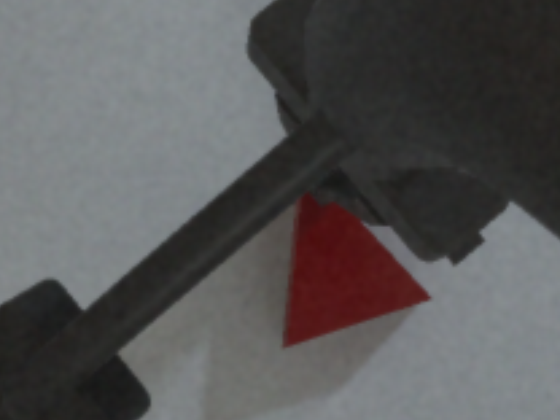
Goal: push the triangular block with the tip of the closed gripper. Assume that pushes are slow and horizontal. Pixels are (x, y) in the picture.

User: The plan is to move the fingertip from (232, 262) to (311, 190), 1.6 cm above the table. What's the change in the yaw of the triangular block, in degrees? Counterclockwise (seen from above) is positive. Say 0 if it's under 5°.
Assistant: -24
